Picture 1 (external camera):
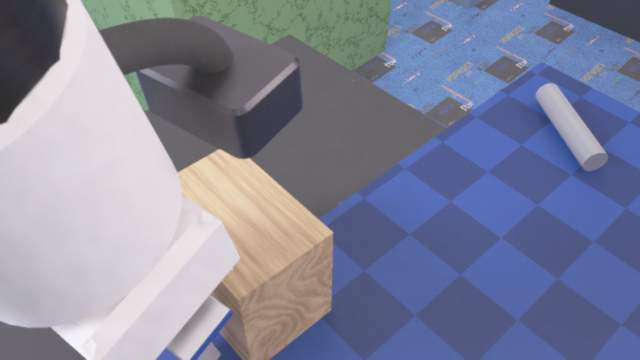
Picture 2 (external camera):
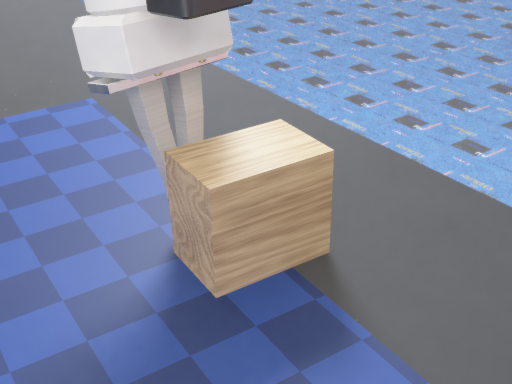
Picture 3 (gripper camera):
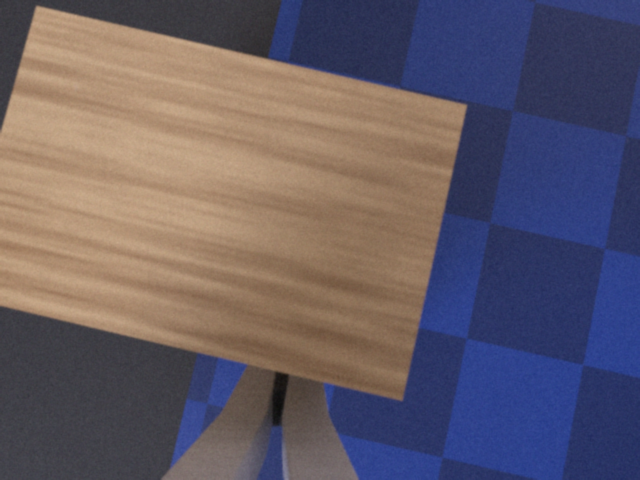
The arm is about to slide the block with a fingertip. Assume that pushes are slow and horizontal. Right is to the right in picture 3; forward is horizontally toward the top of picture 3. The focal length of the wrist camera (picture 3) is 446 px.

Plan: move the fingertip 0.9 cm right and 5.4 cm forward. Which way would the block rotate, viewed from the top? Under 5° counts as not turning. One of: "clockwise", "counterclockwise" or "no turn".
counterclockwise
